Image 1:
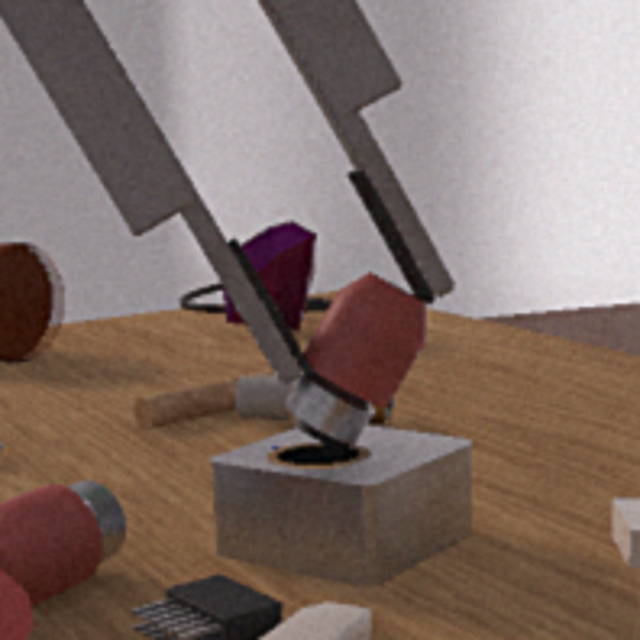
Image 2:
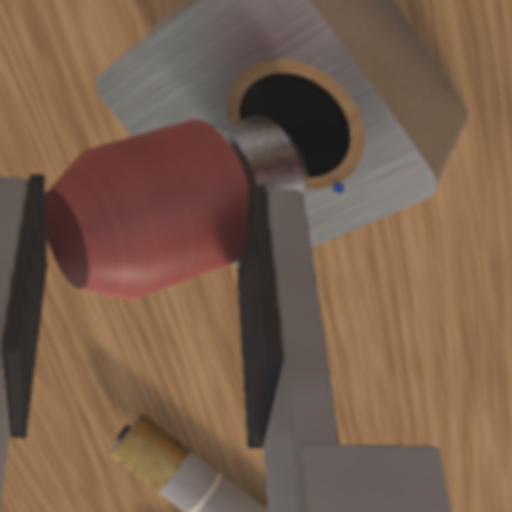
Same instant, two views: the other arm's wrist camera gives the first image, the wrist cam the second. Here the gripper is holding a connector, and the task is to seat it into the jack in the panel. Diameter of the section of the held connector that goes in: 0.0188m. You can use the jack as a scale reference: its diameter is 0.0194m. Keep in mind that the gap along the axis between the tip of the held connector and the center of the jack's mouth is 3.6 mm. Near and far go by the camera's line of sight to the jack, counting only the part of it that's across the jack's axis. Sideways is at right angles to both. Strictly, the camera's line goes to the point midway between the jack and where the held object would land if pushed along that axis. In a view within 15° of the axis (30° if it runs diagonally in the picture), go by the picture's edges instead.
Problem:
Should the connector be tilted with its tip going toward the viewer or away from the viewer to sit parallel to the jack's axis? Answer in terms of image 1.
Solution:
away

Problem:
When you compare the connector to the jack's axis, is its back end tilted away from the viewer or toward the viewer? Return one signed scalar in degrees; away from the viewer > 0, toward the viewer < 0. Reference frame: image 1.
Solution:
2

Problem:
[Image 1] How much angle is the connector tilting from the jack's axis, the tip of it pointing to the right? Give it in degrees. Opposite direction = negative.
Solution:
-31

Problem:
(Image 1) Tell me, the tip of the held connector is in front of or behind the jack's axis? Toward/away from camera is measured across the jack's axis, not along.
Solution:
behind

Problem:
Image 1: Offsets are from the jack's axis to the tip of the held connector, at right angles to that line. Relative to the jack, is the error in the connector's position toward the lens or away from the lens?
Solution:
Away from the lens

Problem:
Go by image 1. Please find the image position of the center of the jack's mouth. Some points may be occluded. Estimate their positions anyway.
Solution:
(318, 455)

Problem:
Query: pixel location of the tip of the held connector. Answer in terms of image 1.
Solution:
(314, 433)

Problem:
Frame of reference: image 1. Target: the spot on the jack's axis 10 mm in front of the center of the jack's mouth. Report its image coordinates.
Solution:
(317, 412)

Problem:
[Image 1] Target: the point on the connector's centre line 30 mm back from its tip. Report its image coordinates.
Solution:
(379, 322)

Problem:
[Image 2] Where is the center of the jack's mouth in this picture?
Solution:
(294, 126)

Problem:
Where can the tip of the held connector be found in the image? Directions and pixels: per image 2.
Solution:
(282, 168)

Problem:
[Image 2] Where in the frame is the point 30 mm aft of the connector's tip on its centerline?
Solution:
(119, 221)

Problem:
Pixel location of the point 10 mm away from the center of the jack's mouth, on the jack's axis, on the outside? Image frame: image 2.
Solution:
(270, 158)

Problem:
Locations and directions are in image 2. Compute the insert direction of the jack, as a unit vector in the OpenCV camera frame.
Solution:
[0.49, -0.60, 0.63]

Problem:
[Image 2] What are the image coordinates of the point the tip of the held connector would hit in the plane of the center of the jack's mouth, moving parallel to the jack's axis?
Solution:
(290, 157)

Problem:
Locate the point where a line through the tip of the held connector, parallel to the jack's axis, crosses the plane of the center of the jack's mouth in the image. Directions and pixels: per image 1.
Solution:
(315, 448)
